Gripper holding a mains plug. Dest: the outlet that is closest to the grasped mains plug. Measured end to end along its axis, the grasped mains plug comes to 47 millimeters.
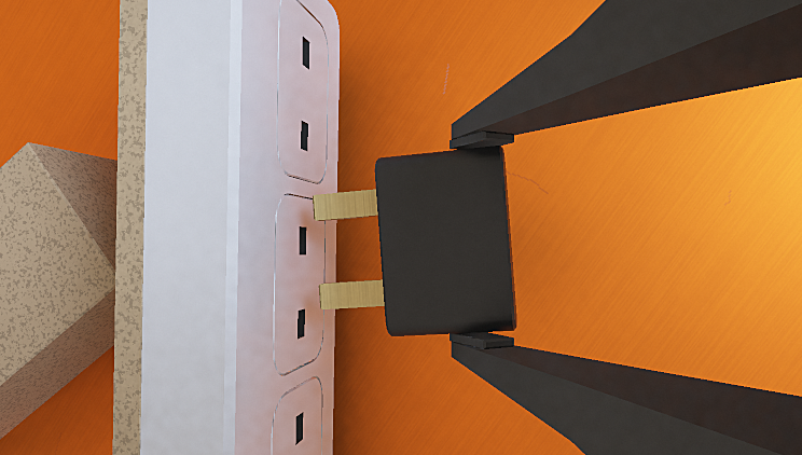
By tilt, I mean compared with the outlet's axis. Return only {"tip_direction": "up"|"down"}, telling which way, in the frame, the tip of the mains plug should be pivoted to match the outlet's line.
{"tip_direction": "up"}
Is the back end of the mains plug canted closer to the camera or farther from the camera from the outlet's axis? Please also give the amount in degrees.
0°
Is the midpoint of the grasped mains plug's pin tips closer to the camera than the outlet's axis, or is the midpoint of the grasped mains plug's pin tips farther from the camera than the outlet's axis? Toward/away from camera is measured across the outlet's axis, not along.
closer
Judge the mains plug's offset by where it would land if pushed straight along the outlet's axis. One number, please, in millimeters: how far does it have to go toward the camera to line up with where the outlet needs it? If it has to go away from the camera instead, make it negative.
-9.2 mm
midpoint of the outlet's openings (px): [302, 282]
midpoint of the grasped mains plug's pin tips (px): [318, 252]
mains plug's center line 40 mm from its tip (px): [478, 240]
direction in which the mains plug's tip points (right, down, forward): [-0.98, 0.07, 0.19]
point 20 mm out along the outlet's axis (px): [375, 284]
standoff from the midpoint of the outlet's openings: 7.6 mm
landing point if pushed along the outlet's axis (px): [289, 251]
